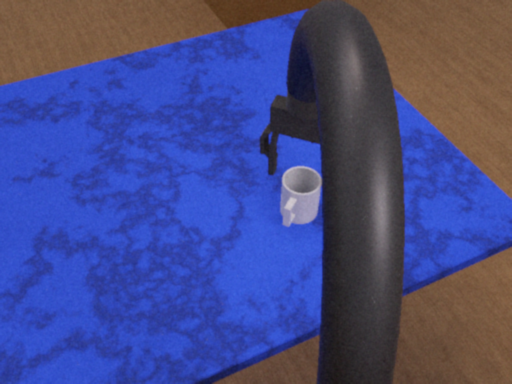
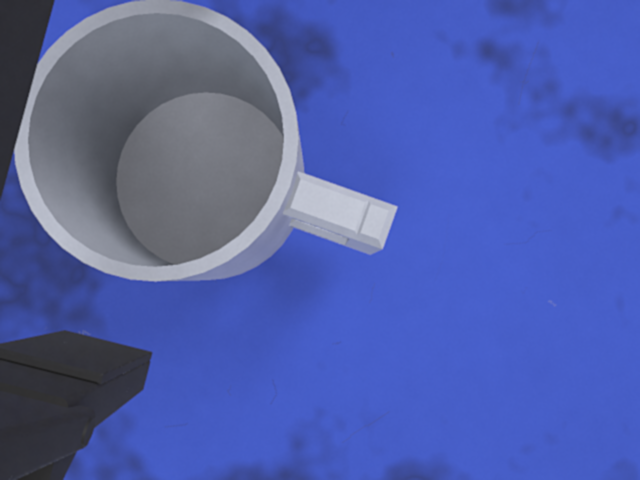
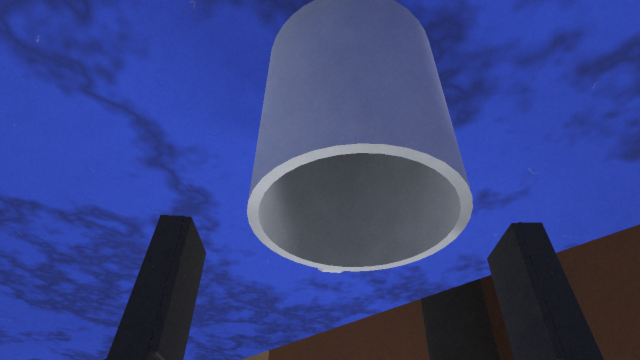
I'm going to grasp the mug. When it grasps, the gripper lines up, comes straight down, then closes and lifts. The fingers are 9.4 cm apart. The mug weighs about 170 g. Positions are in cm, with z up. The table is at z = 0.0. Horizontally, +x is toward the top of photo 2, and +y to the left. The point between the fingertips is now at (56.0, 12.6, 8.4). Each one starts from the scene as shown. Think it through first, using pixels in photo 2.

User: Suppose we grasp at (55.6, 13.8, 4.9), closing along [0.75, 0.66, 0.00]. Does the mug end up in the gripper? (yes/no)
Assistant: Open fingertips: (37, 64) and (249, 307)
Their height above the table: 4.9 cm
Way in: clear.
The fingers overlap it by 3.1 cm from their tips.
Width at the pads: 6.8 cm
Once gripped, the pads press on it head-on.
Weight: about 170 g
Center of mass: (208, 174), 1.8 cm horizontally from the middle of where it's gripped
The pads can hold that.
Answer: yes

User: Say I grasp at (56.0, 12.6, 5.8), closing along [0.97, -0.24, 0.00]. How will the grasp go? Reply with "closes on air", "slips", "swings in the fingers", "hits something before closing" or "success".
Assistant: Open fingertips: (137, 332) and (222, 3)
Their height above the table: 5.8 cm
Way in: clear.
The fingers overlap it by 2.1 cm from their tips.
Width at the pads: 6.9 cm
Once gripped, the pads press on it head-on.
Weight: about 170 g
Center of mass: (208, 174), 0.4 cm horizontally from the middle of where it's gripped
The pads can hold that.
Answer: success
